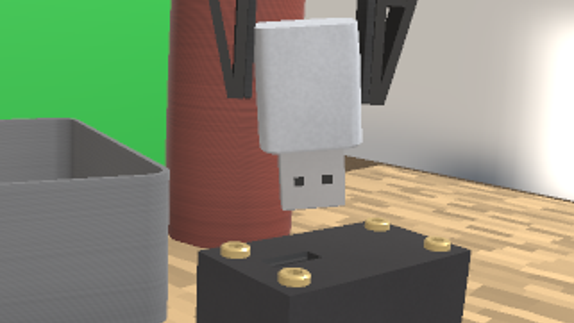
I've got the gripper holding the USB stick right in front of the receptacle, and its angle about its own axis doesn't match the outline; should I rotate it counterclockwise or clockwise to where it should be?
Rotate it 34° counterclockwise.
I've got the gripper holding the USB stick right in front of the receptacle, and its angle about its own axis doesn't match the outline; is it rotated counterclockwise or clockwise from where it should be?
It's rotated 34° clockwise from where it should be.
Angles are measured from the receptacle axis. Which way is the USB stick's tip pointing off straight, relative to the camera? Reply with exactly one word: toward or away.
away
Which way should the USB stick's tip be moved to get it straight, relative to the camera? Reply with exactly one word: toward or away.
toward
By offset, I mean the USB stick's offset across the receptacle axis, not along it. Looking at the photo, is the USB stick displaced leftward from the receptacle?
No
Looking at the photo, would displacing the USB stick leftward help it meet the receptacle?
Yes
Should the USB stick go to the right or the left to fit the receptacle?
It should go to the left.
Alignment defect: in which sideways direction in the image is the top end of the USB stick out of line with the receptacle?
Left
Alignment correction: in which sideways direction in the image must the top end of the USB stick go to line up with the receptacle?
Right
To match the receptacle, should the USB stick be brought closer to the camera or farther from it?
Farther
